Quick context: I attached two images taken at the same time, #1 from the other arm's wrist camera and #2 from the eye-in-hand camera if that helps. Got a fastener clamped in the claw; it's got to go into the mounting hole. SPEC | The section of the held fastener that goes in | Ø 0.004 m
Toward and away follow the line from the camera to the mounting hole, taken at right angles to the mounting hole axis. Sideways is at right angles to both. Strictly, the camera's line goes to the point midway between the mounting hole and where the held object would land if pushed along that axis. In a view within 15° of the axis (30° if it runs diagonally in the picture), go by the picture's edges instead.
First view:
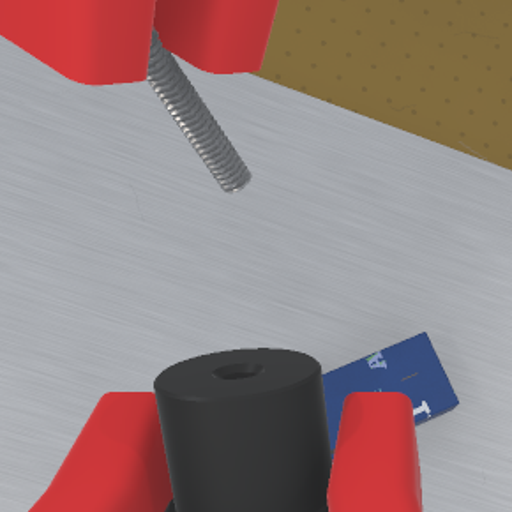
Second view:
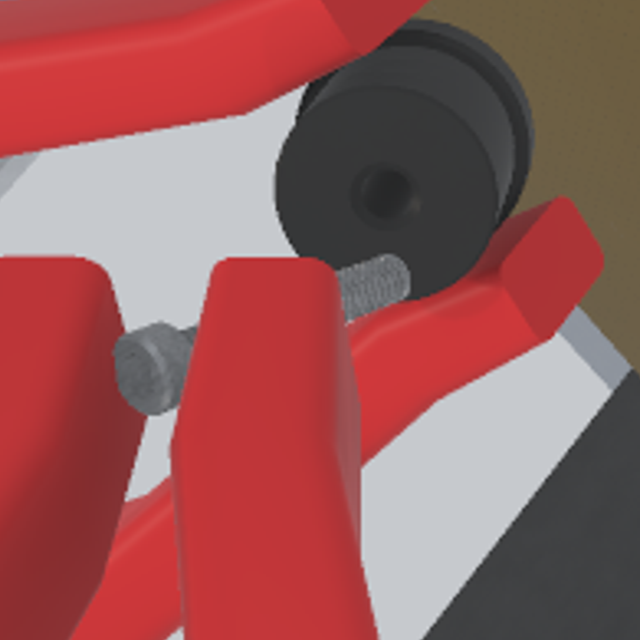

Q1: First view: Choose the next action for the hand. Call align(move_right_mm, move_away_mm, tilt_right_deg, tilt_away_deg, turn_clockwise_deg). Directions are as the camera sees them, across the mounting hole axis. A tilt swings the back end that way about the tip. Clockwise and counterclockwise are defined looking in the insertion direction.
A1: align(-3.0, -2.6, 24, 26, 0)
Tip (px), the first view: (237, 182)
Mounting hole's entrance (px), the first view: (238, 371)
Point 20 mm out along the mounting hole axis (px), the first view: (214, 209)
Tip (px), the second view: (394, 276)
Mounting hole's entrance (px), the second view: (385, 197)
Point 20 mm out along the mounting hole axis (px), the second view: (349, 264)
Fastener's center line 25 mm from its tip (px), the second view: (152, 370)
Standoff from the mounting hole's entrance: 22.6 mm
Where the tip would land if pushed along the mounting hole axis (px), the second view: (429, 199)
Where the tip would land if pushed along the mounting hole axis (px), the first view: (261, 362)
